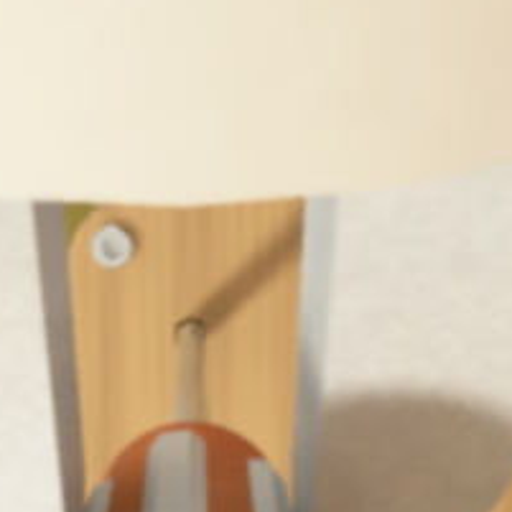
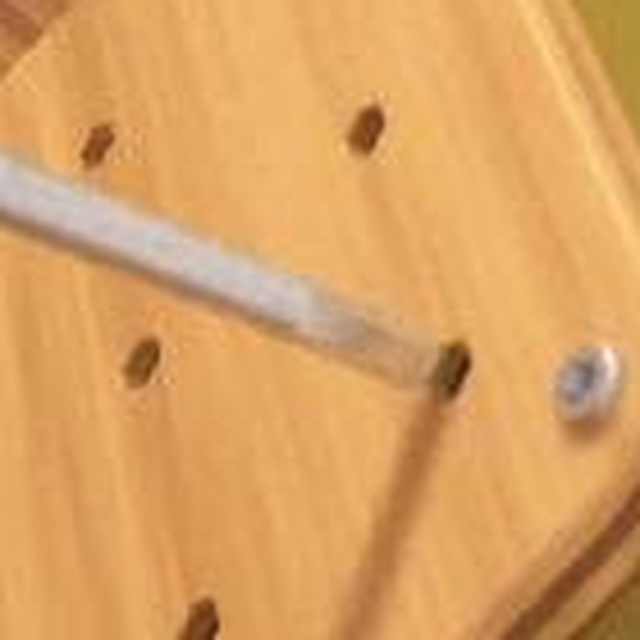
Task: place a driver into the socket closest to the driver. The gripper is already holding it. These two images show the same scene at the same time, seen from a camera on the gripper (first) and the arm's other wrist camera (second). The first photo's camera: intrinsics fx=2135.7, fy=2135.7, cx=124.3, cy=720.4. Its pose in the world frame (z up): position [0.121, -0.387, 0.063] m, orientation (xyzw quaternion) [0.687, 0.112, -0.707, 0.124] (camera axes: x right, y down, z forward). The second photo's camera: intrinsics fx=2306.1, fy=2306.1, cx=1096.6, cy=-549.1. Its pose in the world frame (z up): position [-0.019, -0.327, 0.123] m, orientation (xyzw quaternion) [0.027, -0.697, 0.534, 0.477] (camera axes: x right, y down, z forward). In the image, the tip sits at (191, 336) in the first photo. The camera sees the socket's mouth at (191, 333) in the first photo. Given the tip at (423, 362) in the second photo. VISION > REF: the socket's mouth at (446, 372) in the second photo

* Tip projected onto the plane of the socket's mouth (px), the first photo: (191, 333)
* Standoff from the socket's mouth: 2 mm
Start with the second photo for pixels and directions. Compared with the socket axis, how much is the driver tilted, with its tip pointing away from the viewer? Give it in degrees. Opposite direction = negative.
0
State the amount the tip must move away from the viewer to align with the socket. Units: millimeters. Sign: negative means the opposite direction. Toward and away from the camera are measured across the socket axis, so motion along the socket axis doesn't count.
0
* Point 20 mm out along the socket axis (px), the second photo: (168, 259)
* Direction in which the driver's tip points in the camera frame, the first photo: [0.03, -0.32, 0.95]
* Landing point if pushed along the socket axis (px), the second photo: (446, 371)
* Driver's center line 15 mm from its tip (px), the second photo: (217, 278)
